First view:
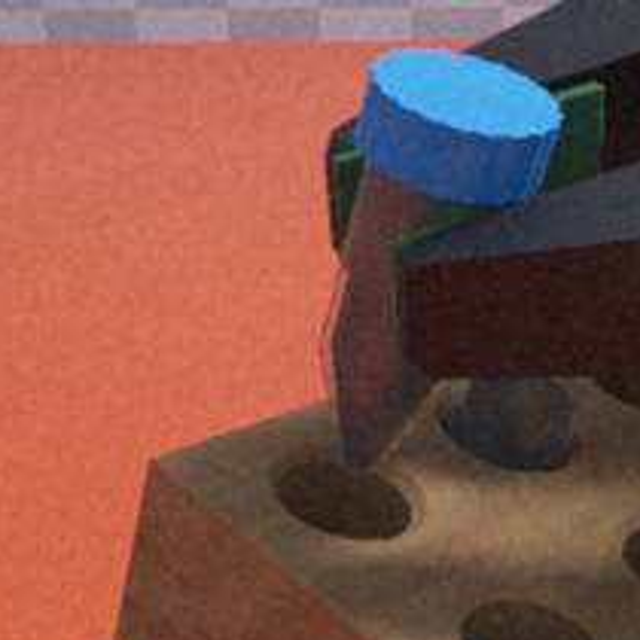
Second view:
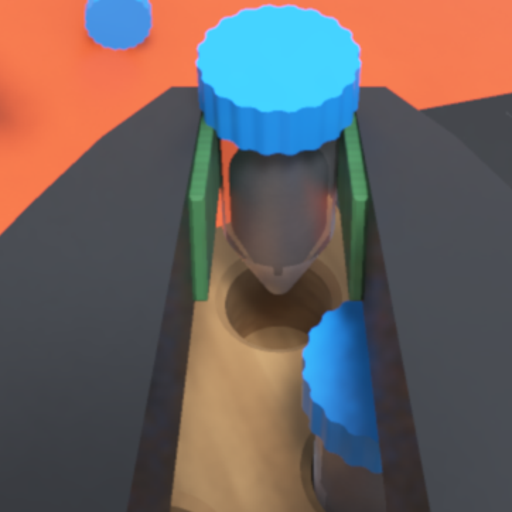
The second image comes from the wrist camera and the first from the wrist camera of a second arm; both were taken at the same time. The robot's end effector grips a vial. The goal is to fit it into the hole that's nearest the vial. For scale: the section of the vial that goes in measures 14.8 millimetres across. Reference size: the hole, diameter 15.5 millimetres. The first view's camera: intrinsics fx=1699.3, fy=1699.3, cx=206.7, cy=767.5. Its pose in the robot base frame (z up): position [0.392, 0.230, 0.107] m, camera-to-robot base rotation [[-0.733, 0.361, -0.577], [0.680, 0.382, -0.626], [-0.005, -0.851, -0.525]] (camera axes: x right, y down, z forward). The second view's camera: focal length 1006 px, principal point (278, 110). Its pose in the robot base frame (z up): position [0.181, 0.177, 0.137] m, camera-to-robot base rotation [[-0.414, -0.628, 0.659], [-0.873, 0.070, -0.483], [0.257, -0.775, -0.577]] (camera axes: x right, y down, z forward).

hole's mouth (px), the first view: (348, 491)
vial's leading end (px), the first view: (355, 466)
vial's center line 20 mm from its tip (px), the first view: (403, 304)
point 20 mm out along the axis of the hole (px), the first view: (394, 333)
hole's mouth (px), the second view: (278, 297)
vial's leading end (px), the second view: (278, 283)
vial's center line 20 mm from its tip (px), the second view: (278, 188)
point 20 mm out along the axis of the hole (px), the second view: (278, 206)
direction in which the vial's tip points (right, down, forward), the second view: [0.00, 0.72, 0.69]
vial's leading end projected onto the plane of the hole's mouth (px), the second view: (278, 297)
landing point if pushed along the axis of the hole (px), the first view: (348, 491)
